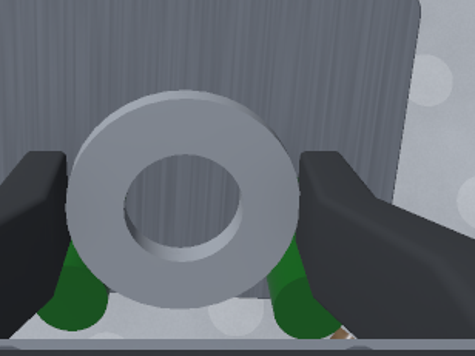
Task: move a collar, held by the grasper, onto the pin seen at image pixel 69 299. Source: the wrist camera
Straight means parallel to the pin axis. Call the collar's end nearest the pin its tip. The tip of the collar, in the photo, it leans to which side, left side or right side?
left

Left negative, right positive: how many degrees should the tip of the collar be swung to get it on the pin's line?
3°

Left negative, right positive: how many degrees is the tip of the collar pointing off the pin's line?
-3°

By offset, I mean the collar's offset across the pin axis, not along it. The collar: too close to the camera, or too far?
Too close

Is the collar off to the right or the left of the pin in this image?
The right

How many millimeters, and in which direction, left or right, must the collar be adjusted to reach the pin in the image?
19 mm, left
